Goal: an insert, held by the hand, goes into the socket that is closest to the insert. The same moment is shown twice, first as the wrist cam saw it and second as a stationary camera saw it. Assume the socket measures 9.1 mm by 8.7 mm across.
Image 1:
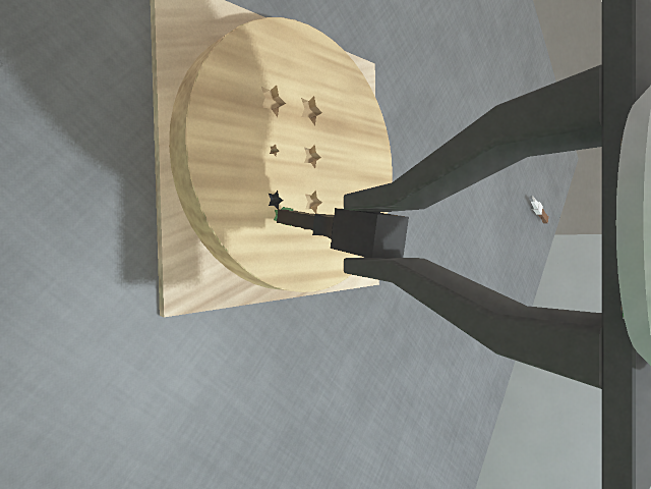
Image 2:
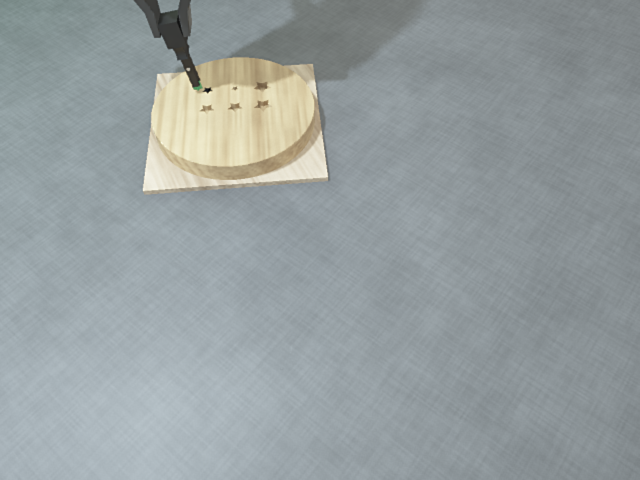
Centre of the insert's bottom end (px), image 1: [279, 215]
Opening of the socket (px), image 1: [275, 199]
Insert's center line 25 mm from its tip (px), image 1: [314, 222]
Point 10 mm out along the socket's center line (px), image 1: [288, 198]
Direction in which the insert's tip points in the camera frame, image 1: [-0.66, -0.17, 0.73]
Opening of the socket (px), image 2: [207, 90]
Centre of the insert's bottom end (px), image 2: [198, 88]
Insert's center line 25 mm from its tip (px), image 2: [187, 63]
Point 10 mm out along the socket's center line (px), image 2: [205, 80]
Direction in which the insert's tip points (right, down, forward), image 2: [0.18, 0.60, 0.78]
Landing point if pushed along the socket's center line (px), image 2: [199, 90]
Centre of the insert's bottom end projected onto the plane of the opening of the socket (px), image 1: [275, 215]
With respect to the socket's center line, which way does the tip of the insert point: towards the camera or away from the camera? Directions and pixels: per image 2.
Towards
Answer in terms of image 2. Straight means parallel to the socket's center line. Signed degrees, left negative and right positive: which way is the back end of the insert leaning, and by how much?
-9°
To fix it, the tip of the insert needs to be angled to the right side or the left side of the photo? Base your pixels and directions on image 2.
It needs to be angled to the left side.
